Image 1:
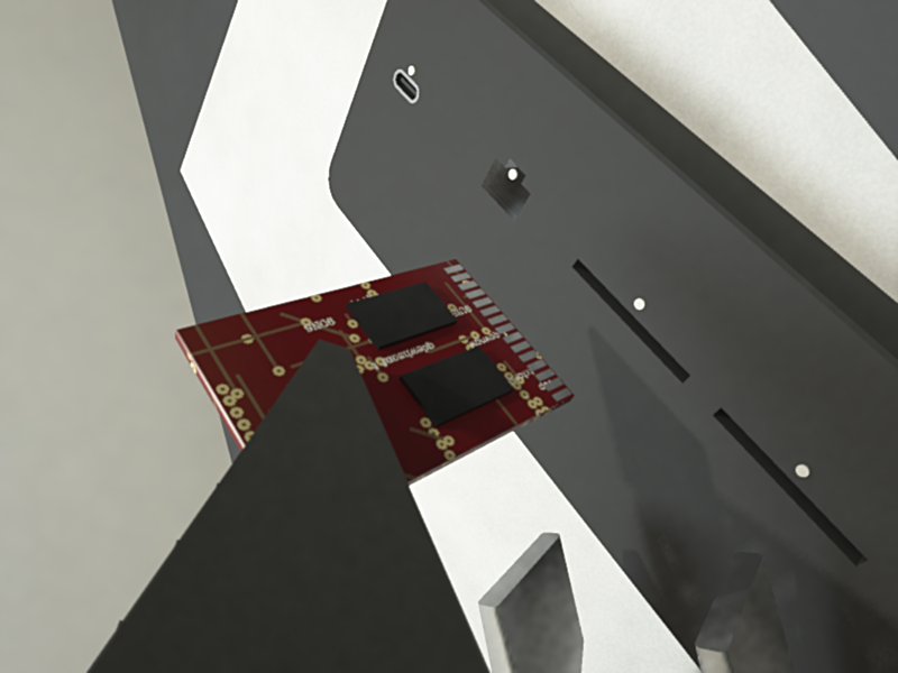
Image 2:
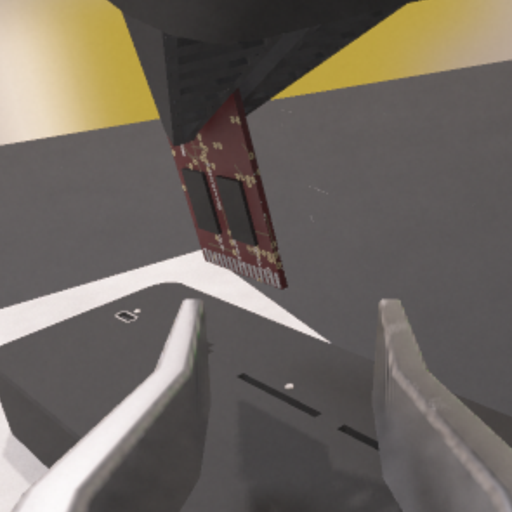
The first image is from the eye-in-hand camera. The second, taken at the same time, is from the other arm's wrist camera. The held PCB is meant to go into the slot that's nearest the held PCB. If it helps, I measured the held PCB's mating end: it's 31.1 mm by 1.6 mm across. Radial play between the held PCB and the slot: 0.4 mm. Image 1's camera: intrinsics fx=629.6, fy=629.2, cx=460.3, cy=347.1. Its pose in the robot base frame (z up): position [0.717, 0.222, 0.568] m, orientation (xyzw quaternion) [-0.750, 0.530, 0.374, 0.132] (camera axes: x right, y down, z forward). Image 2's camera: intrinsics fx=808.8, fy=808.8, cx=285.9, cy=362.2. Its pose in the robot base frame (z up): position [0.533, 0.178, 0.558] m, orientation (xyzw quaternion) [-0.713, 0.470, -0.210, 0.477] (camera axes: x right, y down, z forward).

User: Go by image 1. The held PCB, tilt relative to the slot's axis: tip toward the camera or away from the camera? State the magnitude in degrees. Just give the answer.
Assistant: Toward, 5°

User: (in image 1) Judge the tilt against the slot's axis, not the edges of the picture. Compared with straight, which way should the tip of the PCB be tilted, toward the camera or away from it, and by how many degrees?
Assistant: Away from the camera, 5°

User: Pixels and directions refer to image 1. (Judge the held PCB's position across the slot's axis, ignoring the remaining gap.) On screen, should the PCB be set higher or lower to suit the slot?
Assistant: lower

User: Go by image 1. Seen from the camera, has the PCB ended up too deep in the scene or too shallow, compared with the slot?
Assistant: Too deep

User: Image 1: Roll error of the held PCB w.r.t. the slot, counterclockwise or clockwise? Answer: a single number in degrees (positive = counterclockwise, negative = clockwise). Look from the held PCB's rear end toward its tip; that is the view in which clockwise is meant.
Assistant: 0

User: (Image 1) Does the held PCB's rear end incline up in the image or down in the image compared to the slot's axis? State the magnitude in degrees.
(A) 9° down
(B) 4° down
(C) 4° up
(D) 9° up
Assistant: B

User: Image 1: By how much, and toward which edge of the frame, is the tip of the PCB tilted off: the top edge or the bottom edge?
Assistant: 4° toward the top edge

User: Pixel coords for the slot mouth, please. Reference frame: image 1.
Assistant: [627, 318]

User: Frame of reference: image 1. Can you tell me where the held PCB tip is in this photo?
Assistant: [510, 326]

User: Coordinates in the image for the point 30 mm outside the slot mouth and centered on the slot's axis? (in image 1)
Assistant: [530, 349]

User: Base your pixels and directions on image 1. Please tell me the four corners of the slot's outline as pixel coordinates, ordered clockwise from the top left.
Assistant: [577, 258], [690, 375], [682, 383], [571, 266]

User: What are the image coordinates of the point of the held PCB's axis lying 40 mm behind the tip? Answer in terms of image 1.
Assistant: [288, 408]

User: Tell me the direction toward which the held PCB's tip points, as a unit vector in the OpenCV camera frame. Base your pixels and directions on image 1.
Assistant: [0.73, -0.27, 0.62]

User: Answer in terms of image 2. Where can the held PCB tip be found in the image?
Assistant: [244, 273]

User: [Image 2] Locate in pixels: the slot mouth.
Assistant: [276, 393]

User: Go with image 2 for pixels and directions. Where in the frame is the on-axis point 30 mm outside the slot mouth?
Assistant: [256, 280]

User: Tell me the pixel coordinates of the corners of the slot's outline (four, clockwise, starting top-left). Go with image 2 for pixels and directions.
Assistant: [236, 376], [243, 373], [322, 413], [314, 417]

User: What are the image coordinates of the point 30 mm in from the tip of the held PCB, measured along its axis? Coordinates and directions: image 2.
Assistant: [209, 148]

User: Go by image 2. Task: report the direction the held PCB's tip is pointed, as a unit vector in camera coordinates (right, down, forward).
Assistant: [0.22, 0.83, 0.52]

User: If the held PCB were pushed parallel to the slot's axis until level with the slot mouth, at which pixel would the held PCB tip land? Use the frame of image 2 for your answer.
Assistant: [265, 387]

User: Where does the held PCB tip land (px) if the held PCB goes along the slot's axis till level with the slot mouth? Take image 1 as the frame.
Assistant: [611, 299]

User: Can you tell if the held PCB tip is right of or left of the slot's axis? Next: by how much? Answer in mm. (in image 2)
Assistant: Left, 2 mm

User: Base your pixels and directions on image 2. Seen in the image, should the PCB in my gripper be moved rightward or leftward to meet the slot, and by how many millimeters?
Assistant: Rightward, 2 mm
